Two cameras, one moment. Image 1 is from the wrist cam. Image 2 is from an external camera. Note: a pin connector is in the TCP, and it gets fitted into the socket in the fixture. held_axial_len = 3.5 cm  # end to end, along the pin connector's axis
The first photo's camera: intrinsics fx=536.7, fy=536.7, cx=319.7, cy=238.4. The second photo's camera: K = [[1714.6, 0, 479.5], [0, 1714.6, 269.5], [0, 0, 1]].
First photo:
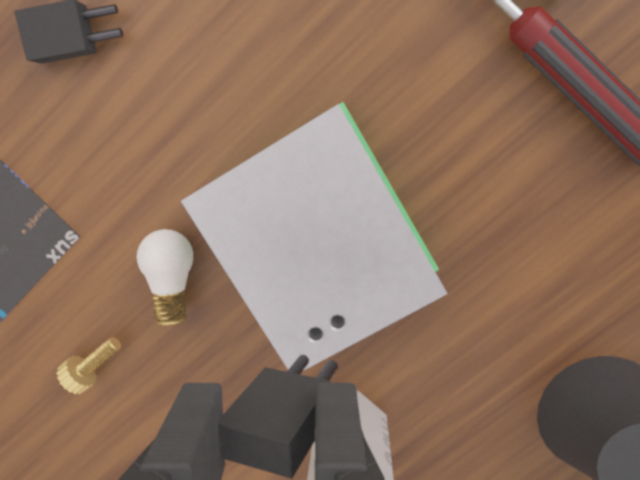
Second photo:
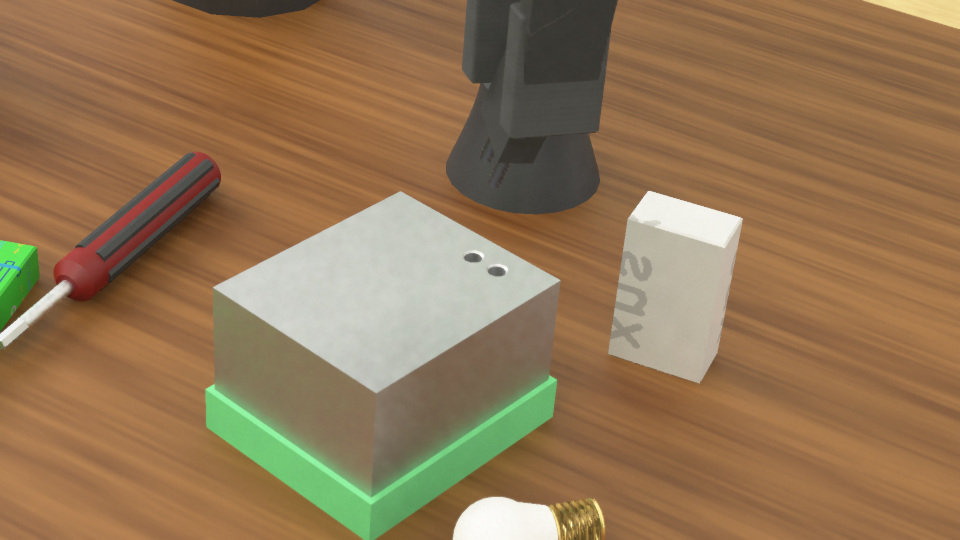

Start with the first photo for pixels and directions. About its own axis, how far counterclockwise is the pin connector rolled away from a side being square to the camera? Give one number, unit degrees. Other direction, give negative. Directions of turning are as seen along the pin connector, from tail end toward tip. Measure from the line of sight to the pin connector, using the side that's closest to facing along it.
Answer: 32
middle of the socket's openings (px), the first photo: (326,328)
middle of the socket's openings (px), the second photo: (485,263)
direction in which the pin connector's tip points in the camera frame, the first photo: [0.38, -0.32, 0.87]
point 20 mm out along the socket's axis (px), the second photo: (491,195)

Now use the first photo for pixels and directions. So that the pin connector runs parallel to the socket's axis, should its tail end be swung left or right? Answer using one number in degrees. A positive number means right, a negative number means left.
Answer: 17
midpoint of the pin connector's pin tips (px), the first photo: (318,362)
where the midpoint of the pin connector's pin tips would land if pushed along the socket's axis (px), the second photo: (481,265)
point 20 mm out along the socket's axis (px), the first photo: (322,354)

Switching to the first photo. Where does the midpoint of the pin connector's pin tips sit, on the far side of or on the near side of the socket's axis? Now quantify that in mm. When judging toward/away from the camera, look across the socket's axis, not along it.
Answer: near side, 1.1 mm

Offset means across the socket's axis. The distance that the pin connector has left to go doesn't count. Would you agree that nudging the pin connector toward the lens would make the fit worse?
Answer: Yes

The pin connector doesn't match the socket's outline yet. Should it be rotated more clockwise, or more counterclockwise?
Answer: It should be rotated more counterclockwise.

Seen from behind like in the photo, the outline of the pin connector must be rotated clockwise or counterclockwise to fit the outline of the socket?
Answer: counterclockwise
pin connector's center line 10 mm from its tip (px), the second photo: (502,142)
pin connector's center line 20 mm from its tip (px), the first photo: (284,408)
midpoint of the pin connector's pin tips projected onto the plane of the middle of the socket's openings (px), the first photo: (324,324)
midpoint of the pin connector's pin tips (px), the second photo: (489,170)

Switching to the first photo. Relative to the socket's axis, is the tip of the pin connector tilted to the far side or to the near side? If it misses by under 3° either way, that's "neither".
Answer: near side

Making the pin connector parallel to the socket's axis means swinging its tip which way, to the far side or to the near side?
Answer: far side

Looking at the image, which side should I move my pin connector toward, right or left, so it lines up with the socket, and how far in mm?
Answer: Right, 0.9 mm

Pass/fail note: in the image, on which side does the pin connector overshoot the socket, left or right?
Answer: Left

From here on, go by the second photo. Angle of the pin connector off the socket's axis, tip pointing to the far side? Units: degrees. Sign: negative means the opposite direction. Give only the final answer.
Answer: 15
